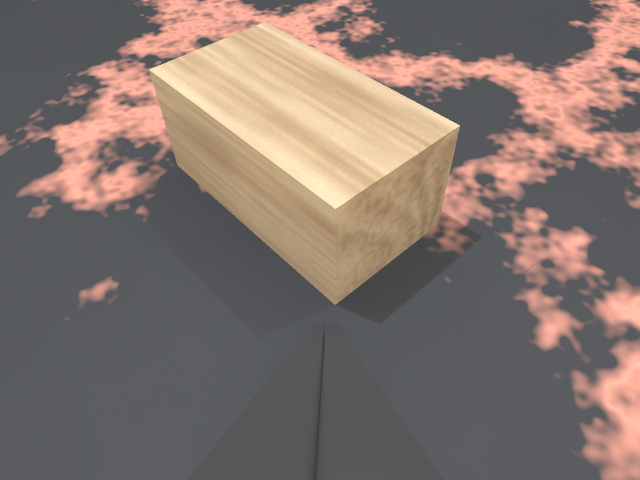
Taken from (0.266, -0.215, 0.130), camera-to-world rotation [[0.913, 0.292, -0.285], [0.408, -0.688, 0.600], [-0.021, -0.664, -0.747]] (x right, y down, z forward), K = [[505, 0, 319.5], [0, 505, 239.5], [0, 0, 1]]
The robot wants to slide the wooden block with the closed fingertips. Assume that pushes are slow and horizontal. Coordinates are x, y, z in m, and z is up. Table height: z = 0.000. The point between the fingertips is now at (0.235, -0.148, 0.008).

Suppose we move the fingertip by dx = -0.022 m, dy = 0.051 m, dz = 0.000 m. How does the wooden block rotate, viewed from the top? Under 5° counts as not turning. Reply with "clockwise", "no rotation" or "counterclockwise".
counterclockwise

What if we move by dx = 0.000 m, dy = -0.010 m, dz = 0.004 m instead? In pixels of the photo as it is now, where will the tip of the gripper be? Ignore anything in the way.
(308, 357)
